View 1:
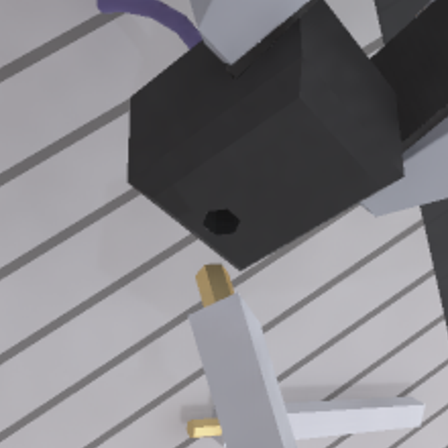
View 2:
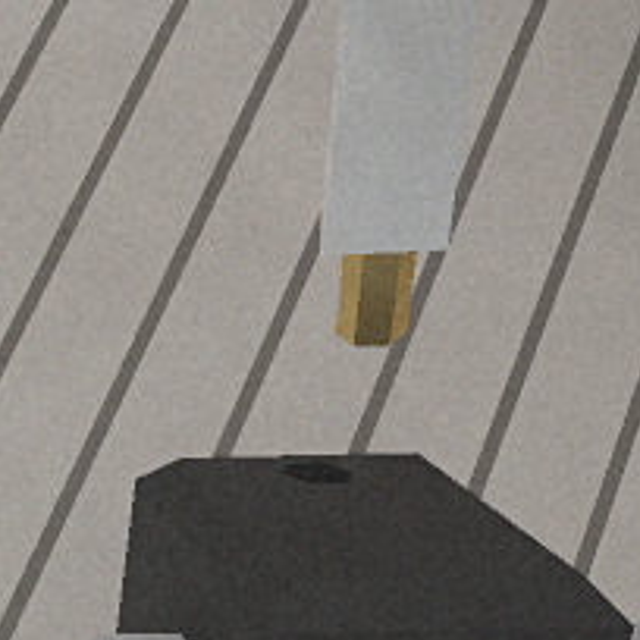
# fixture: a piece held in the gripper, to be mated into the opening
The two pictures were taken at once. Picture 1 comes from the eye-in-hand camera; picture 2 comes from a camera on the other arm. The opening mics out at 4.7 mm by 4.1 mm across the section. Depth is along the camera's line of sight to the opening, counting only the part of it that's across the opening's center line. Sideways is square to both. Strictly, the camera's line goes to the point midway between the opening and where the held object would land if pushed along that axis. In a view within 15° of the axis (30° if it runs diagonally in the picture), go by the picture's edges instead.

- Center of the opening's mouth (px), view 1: (221, 222)
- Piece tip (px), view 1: (211, 273)
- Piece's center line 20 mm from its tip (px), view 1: (253, 416)
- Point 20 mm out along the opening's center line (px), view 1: (222, 359)
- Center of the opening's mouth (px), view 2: (317, 472)
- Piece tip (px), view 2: (370, 334)
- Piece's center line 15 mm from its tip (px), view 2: (398, 89)
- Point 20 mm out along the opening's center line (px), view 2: (375, 148)
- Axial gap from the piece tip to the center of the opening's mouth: 0.89 cm
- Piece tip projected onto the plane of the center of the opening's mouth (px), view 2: (344, 471)
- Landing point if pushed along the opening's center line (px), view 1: (211, 214)

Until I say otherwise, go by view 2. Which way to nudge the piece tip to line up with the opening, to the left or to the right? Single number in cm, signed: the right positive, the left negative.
-0.16

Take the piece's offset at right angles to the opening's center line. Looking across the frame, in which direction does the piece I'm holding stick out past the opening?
To the right.

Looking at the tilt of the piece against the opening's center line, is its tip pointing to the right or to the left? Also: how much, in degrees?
Right, 3.8°

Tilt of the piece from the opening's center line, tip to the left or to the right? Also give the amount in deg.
Right, 3.8°

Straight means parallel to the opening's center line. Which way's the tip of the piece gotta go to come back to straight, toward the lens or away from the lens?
Toward

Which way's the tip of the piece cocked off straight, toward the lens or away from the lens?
Away

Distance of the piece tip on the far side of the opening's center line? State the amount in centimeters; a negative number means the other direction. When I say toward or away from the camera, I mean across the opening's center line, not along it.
0.07

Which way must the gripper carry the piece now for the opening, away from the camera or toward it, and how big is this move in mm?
Toward the camera, 0.7 mm.

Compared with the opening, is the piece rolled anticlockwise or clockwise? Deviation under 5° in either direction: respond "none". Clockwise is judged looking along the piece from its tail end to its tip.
Clockwise

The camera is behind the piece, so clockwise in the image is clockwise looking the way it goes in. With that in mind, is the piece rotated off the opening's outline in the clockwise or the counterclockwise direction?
It's rotated off in the clockwise direction.

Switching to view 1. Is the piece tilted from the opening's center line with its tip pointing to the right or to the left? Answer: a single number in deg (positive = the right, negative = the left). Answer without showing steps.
-13.1

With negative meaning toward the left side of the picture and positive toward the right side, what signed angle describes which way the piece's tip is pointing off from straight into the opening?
-13.1°

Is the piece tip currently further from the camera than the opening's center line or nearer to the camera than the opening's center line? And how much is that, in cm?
Nearer, 0.13 cm
